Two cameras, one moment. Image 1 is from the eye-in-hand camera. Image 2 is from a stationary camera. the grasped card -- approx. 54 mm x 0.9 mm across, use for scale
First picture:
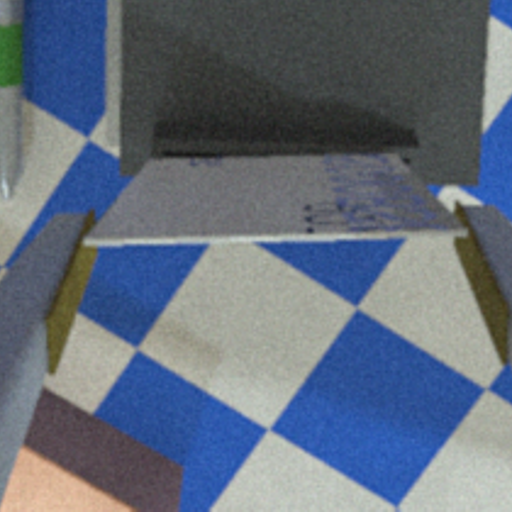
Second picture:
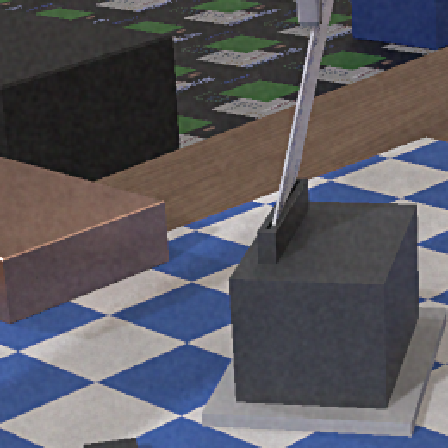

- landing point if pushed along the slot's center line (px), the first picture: (272, 158)
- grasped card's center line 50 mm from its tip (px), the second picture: (311, 70)
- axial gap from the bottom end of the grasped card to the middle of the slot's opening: 0.0003 m
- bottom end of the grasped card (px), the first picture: (272, 158)
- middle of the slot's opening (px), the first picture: (285, 158)
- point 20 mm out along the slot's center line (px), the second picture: (281, 151)
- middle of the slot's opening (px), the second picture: (283, 203)
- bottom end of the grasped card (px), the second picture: (285, 200)
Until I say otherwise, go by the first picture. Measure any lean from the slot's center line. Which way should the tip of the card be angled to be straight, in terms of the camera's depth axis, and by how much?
Toward the camera, 13.4°
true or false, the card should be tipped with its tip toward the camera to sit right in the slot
true
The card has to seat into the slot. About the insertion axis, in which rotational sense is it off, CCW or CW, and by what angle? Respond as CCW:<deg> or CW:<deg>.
CCW:3.1
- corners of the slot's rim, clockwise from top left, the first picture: (166, 151), (405, 158), (404, 164), (166, 157)
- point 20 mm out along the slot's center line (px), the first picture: (287, 193)
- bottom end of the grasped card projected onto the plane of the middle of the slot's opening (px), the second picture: (285, 201)
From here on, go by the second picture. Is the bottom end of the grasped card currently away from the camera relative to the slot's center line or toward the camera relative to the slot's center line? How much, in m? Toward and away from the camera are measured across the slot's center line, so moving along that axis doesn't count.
away, 0.0028 m
